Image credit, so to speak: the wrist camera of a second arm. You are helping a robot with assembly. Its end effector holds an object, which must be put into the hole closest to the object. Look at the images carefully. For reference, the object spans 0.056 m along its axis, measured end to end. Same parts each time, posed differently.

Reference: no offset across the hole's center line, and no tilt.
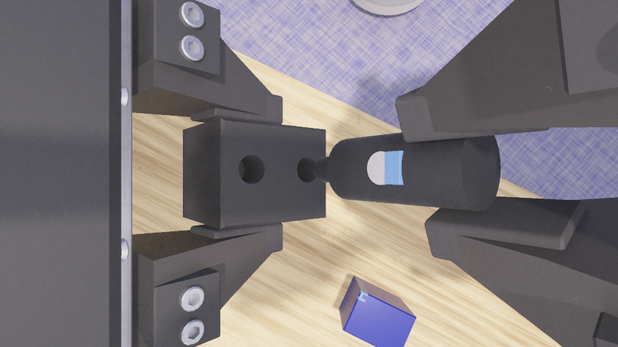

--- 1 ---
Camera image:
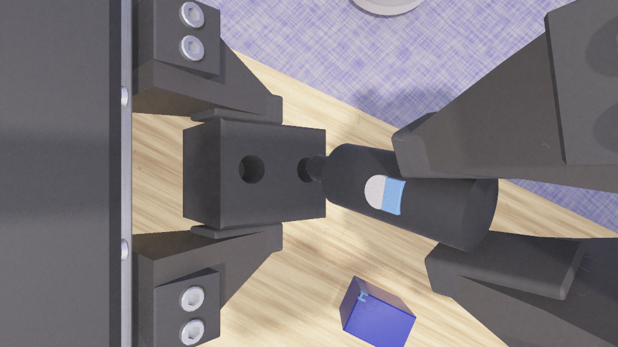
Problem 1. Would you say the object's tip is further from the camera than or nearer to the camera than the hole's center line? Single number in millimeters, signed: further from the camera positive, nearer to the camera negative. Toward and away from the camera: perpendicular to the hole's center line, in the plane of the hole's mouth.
-4.4
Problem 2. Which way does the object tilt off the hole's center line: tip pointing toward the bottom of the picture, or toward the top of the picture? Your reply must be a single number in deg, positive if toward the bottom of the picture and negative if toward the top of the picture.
-11
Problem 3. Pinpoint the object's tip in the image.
(312, 166)
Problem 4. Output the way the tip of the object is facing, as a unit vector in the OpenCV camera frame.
[-0.67, -0.20, 0.72]

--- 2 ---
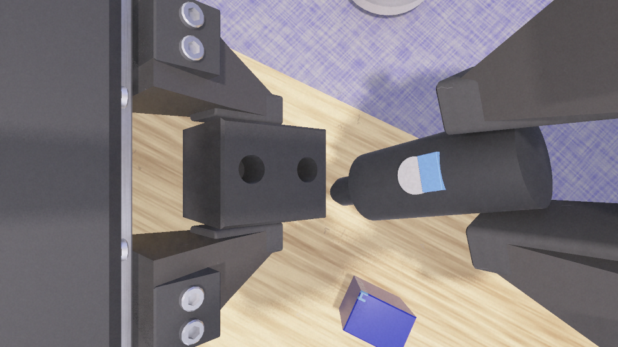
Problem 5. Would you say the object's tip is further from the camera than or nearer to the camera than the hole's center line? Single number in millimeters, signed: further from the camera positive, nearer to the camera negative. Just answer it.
-2.2
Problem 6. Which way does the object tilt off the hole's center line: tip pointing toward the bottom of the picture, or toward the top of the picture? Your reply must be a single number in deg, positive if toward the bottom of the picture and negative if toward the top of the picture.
10
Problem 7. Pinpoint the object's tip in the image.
(336, 192)
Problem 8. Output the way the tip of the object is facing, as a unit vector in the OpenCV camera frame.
[-0.63, 0.17, 0.76]
